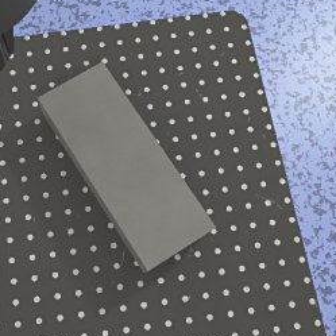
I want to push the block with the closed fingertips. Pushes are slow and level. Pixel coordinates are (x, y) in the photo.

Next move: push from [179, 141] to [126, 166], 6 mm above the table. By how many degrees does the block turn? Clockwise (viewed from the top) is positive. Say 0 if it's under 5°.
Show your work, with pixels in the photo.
In the photo, it goes mostly left.
The center of mass is at [122, 166].
The push's line passes through the center of mass.
Pushing left, through the center of mass, slides it with almost no turn.
Answer: 0
